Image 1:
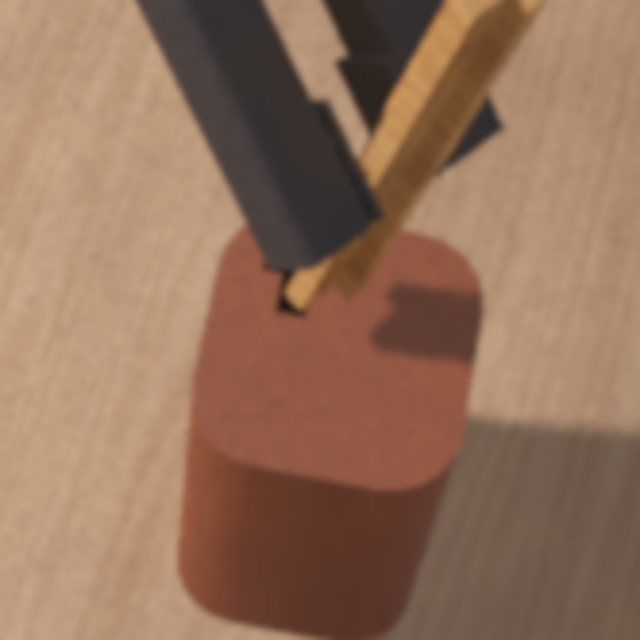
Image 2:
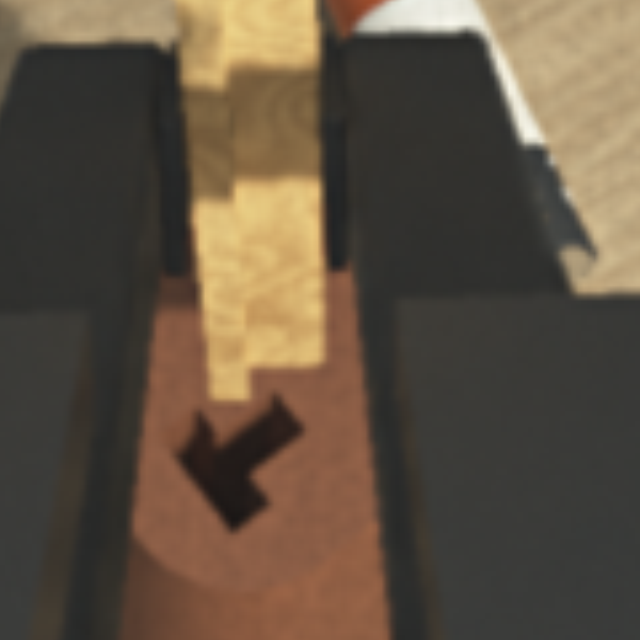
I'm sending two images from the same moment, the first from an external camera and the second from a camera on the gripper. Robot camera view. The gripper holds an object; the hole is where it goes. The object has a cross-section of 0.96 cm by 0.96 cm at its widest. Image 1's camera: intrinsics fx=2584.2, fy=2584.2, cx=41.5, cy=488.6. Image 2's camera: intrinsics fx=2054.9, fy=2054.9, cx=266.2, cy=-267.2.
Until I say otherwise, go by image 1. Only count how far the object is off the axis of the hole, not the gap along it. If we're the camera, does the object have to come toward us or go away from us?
away from us
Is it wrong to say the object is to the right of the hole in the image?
No
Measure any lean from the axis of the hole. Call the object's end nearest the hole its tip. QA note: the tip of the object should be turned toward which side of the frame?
Right
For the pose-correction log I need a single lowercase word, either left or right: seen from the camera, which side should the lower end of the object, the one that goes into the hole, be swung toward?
right
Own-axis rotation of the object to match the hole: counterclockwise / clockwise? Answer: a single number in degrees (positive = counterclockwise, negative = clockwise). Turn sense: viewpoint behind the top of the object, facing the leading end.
37
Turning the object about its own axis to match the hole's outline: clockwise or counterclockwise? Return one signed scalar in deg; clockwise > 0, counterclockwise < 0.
-37
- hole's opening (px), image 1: (296, 283)
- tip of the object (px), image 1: (317, 283)
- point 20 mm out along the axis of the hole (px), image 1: (307, 216)
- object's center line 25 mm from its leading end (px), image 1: (363, 206)
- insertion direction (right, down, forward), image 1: [0.02, 0.40, 0.92]
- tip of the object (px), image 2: (267, 348)
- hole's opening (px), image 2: (243, 446)
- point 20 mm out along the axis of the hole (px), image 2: (257, 357)
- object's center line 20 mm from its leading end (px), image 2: (259, 215)
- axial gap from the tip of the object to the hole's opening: 9.3 mm
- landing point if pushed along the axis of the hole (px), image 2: (260, 389)
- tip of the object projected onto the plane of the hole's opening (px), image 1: (312, 313)
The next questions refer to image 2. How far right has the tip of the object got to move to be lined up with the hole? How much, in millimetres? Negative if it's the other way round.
-0.7
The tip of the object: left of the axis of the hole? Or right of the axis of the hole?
right
